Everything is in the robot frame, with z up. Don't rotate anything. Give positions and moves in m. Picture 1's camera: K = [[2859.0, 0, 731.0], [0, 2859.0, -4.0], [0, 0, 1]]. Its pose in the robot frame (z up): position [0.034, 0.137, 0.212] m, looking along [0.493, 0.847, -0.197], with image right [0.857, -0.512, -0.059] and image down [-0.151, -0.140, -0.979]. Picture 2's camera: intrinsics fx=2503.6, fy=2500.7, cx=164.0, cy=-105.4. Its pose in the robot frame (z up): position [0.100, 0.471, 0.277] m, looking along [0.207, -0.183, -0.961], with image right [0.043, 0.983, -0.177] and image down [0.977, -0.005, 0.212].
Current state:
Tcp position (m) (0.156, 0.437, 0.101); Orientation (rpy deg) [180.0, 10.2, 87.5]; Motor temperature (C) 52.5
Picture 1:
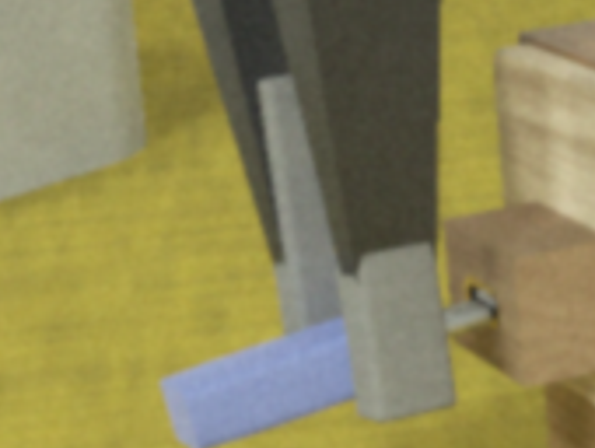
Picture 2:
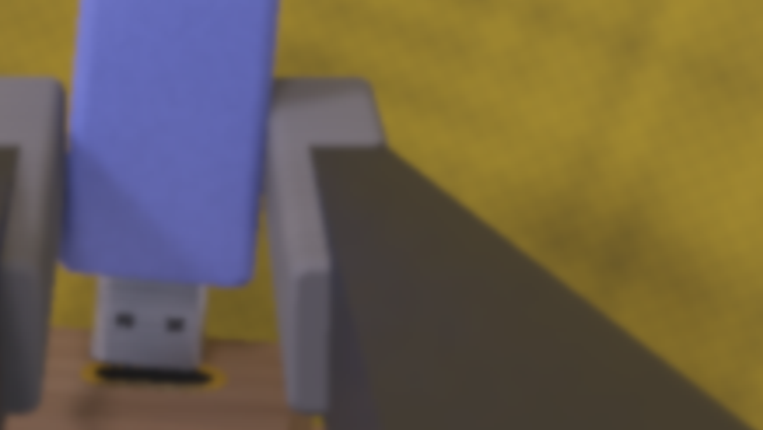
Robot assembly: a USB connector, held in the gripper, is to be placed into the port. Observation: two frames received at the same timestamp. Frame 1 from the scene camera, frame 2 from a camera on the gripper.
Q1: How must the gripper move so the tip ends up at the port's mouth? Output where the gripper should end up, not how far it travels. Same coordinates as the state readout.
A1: (0.157, 0.438, 0.102)
